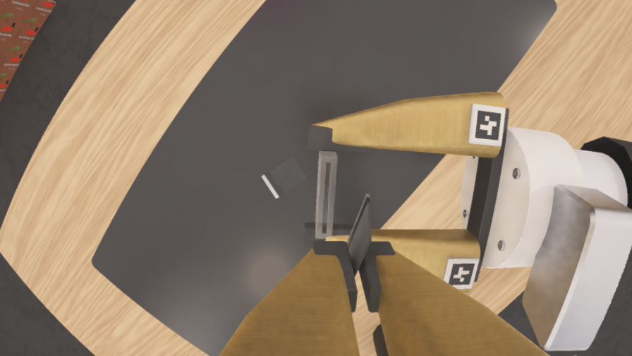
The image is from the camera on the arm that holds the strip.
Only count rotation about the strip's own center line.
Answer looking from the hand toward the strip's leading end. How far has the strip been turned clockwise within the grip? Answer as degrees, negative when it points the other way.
17
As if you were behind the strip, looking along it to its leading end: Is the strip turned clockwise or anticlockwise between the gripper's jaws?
Clockwise
